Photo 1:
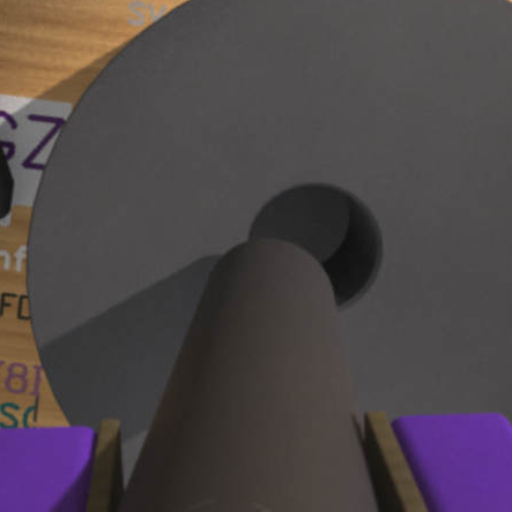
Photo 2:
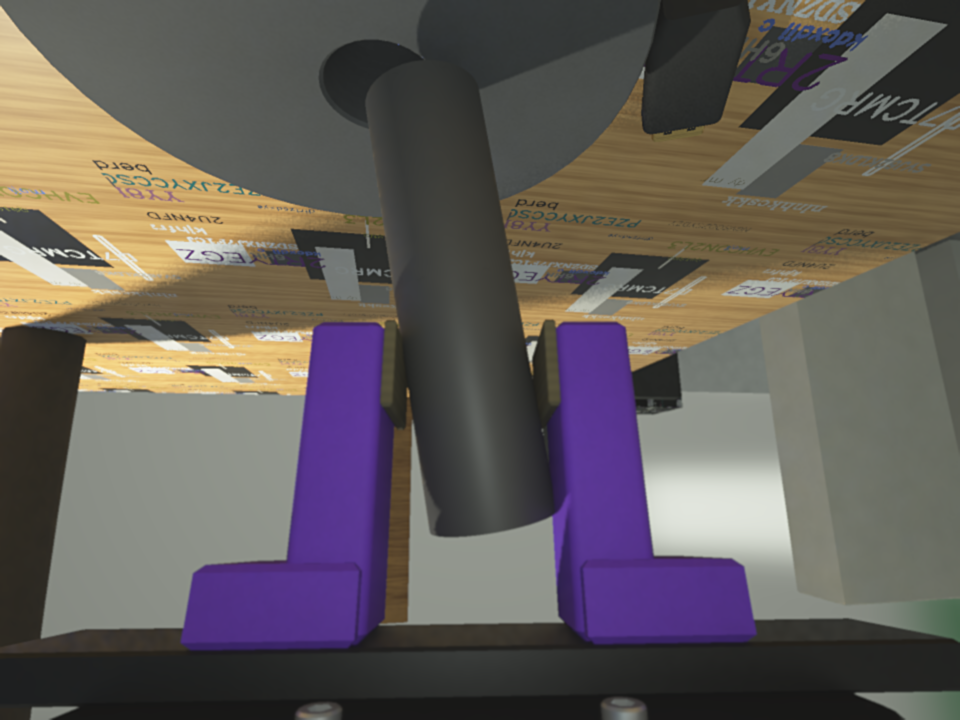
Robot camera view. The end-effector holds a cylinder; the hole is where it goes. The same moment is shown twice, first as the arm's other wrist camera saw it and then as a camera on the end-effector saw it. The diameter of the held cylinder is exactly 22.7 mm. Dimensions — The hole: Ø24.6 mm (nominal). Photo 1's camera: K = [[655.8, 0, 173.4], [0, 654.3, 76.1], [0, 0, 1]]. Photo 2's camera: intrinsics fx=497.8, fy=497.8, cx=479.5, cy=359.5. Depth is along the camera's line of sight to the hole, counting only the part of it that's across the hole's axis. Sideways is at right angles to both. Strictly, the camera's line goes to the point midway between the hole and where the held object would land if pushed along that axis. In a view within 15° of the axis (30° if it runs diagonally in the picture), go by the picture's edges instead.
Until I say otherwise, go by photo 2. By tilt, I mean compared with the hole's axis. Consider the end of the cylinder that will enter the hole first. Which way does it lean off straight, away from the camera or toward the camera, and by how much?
Toward the camera, 3.3°
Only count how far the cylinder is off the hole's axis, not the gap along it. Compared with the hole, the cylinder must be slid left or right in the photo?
Left
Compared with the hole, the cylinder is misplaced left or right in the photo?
Right
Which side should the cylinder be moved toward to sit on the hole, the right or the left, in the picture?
left
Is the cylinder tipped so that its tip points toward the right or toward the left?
Its tip points toward the left.
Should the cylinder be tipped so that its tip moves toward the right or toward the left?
Its tip should move toward the right.
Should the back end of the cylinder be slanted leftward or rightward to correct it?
It should be slanted leftward.
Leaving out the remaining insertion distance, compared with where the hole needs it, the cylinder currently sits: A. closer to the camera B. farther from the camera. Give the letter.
A
